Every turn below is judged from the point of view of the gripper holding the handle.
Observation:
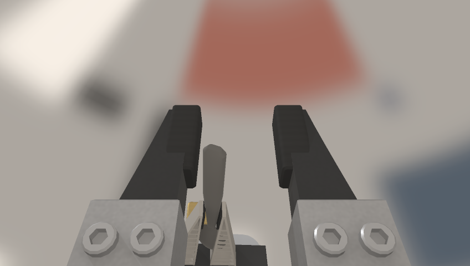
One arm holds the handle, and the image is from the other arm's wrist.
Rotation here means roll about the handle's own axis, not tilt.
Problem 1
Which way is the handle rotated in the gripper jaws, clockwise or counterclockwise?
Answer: Counterclockwise
